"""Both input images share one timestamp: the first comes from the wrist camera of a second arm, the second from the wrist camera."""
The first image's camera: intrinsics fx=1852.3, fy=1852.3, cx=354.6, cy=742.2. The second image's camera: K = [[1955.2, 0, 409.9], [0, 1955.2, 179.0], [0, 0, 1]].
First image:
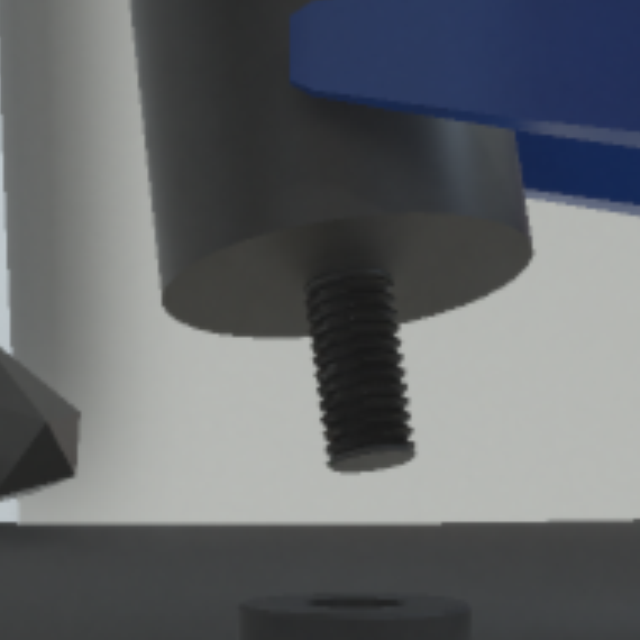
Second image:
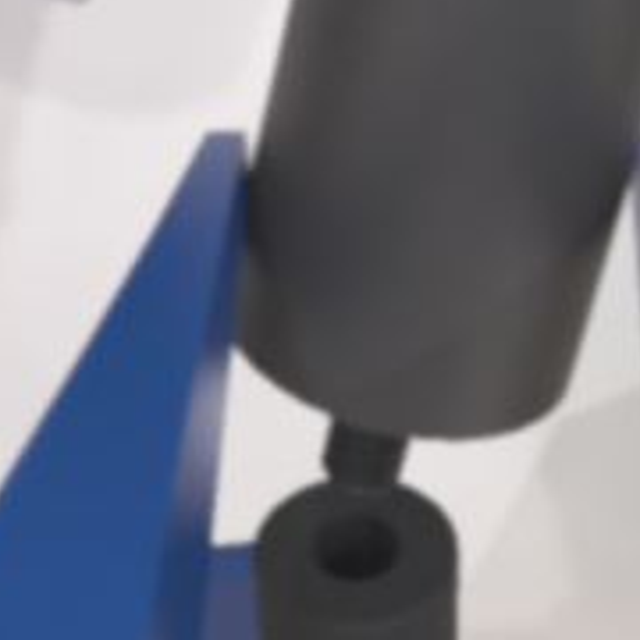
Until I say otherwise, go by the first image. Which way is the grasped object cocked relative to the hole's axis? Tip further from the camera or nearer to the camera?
Nearer
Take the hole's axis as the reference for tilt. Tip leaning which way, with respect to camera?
Toward the camera.
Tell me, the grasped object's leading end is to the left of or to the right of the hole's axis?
Right
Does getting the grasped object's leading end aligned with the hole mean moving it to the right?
No
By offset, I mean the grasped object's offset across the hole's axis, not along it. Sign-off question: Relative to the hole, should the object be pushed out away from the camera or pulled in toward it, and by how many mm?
In toward the camera, 0.7 mm
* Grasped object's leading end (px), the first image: (372, 462)
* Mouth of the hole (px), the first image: (355, 602)
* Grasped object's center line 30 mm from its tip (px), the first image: (326, 122)
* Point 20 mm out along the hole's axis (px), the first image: (355, 366)
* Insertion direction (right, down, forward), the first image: [0.00, 0.99, 0.17]
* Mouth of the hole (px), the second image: (355, 546)
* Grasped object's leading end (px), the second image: (360, 469)
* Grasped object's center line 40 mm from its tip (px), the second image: (461, 91)
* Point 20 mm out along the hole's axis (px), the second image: (351, 393)
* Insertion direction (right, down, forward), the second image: [0.00, 0.80, 0.59]
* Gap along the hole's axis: 11.9 mm
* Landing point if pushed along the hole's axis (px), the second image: (362, 558)
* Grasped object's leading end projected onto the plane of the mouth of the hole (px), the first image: (371, 602)
